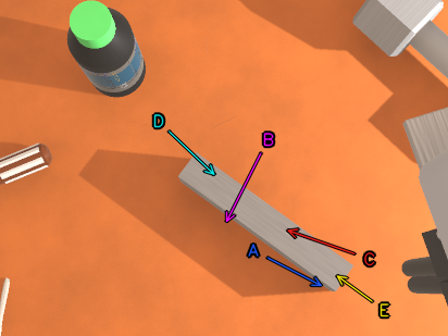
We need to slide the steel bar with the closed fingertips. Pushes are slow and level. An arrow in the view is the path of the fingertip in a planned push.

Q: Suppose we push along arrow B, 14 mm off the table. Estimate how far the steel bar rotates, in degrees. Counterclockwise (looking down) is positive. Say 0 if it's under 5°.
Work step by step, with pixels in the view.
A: The push goes from (260, 153) to (226, 221).
In the view, it goes mostly down.
The center of mass is at (263, 222).
The push's line passes left of the center of mass.
Pushing down, left of the center of mass, turns it counterclockwise.
Answer: 26
